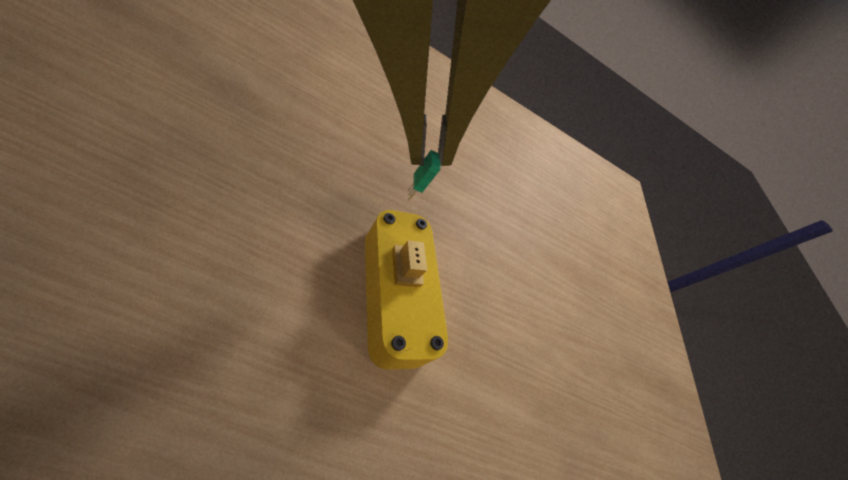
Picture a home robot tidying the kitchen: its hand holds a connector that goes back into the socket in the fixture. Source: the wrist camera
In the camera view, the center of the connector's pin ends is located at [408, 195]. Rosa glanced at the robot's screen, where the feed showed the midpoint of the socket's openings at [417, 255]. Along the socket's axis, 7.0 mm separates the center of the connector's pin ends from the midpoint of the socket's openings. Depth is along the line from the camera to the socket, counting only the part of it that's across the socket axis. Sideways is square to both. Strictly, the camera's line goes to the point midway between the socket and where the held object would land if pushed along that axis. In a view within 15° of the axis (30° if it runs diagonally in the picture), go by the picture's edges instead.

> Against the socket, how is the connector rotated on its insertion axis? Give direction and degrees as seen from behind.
Clockwise 8°

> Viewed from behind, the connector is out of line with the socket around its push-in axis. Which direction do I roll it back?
Counterclockwise

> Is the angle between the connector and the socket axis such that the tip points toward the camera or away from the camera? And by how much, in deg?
7 degrees toward

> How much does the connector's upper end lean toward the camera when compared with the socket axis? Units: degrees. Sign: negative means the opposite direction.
-7

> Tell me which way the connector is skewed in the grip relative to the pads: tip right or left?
left

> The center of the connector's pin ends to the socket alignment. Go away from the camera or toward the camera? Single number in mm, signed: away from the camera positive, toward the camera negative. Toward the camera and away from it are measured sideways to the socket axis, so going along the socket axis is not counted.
-15.1

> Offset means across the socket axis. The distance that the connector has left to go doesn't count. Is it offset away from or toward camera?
Away

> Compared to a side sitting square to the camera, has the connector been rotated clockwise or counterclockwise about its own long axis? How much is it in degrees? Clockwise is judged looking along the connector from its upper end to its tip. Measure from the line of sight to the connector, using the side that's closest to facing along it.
25 degrees counterclockwise

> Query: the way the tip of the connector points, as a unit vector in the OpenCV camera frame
[-0.51, 0.54, 0.67]

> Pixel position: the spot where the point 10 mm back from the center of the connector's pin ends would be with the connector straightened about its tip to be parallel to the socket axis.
[419, 178]
